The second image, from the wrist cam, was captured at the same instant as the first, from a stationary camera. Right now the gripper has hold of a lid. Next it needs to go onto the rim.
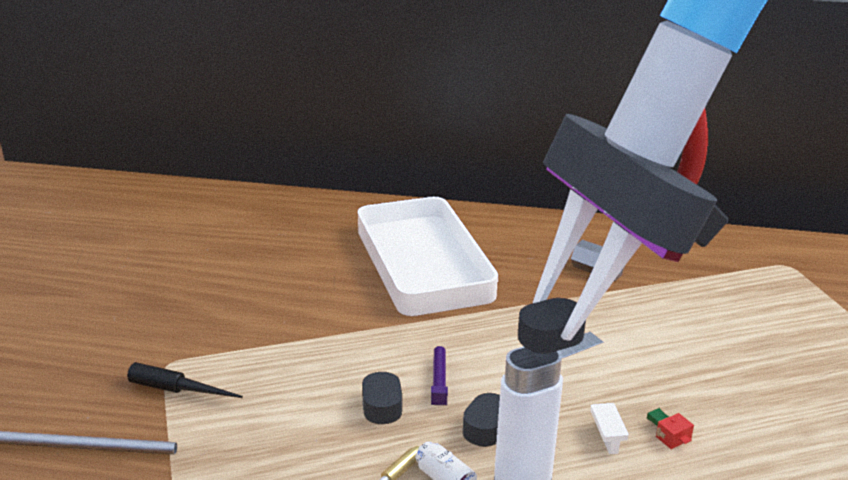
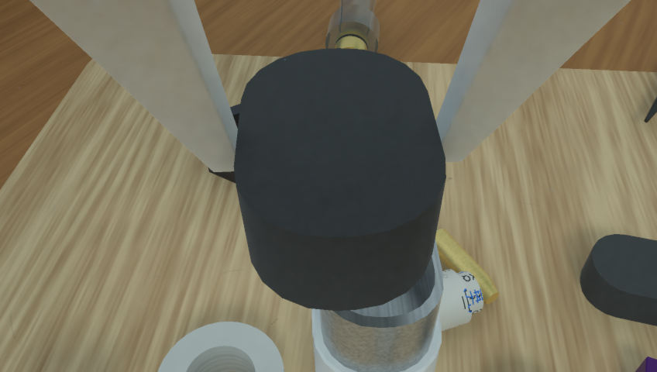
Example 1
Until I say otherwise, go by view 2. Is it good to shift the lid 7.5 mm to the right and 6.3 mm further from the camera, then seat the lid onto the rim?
Yes. It's already straight, so go ahead.
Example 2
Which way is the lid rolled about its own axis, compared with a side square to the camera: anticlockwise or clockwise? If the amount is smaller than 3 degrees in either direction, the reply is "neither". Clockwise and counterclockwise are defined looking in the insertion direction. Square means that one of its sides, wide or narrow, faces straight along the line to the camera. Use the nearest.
neither
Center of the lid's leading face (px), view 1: (550, 336)
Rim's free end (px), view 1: (534, 356)
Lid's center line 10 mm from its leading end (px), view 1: (551, 323)
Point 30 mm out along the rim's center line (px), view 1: (537, 318)
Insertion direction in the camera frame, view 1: [-0.01, 0.87, 0.50]
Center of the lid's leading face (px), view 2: (338, 203)
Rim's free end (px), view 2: (376, 246)
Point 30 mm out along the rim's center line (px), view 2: (383, 136)
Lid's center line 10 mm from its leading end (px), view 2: (337, 162)
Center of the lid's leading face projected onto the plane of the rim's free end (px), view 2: (339, 270)
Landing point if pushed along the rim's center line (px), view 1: (548, 361)
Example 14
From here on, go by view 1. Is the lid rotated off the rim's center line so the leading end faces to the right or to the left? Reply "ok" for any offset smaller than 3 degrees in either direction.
ok
